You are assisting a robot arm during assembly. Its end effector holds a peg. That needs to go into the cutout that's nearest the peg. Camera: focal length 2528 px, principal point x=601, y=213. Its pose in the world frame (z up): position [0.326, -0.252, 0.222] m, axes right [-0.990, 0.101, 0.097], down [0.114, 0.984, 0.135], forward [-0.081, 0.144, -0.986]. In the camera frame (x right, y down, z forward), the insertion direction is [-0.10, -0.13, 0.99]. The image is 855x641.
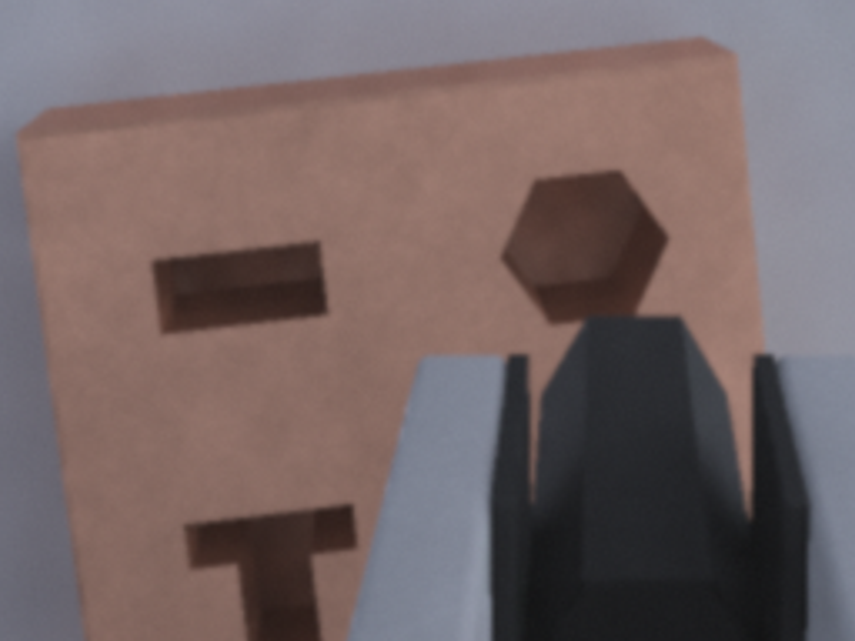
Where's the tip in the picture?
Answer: x=634, y=392

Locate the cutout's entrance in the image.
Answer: x=585, y=247

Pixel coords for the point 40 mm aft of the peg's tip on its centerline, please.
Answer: x=643, y=612

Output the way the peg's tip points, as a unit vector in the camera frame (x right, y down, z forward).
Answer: [0.00, -0.22, 0.98]

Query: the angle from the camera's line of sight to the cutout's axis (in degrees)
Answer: 10 degrees

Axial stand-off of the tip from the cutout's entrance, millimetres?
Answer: Unclear when looking along the axis: roughly 23 to 44 mm. A side view would settle it.

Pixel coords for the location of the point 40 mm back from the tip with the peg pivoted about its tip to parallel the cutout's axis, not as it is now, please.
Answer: x=717, y=549

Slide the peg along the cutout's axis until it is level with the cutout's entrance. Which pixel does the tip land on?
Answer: x=589, y=309

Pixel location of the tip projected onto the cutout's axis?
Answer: x=629, y=320

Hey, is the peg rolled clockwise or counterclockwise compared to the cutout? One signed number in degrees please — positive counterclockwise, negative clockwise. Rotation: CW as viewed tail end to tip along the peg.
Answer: -6

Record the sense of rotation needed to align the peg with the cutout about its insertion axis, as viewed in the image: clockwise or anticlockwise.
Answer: anticlockwise

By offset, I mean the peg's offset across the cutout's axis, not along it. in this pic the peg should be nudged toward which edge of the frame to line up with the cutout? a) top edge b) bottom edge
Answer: a

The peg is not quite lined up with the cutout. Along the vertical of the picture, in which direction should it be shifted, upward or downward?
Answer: Upward

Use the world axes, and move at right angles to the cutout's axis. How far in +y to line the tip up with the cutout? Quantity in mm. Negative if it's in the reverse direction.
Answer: -5.0

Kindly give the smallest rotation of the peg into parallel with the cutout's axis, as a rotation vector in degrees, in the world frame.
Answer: [4, -6, 0]

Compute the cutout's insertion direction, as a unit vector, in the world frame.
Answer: [0.00, 0.00, -1.00]

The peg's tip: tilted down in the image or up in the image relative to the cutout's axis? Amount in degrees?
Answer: up, 5 degrees

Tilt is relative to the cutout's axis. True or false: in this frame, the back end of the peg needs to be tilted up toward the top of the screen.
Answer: True

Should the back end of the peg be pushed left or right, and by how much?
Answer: Right, 6°
